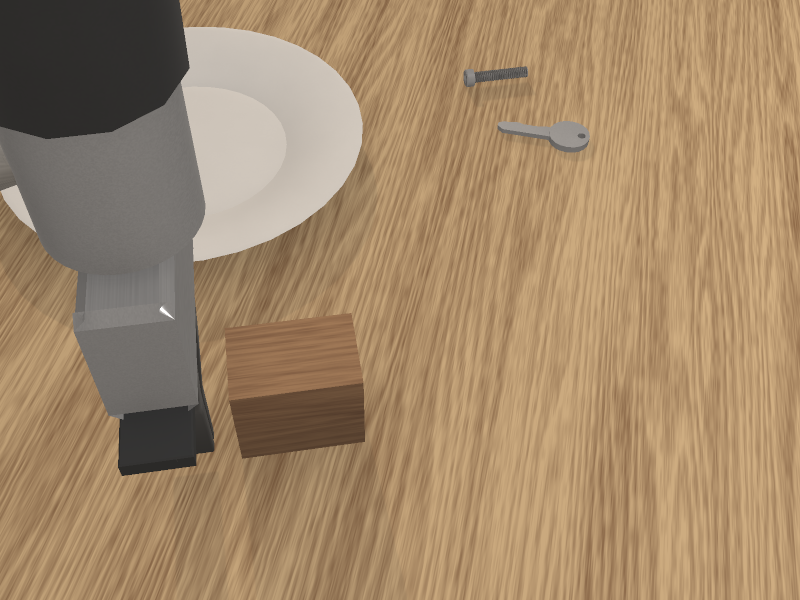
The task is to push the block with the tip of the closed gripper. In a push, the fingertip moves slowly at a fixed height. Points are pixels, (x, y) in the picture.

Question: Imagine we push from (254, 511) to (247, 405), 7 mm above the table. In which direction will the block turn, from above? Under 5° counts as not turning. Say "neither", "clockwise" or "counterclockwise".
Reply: clockwise
